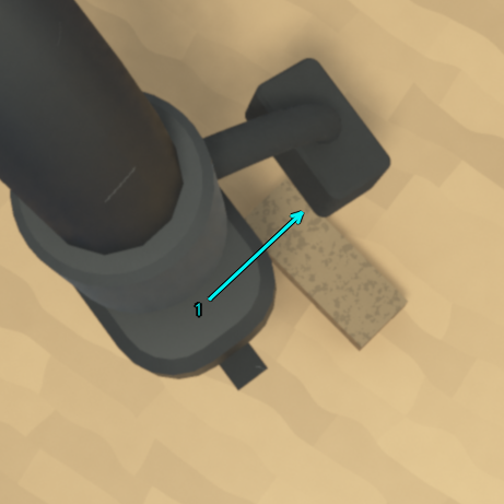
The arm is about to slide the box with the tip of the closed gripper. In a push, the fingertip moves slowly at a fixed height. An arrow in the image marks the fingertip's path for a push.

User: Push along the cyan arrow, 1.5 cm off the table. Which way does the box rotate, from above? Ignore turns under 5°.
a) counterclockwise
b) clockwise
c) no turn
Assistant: b
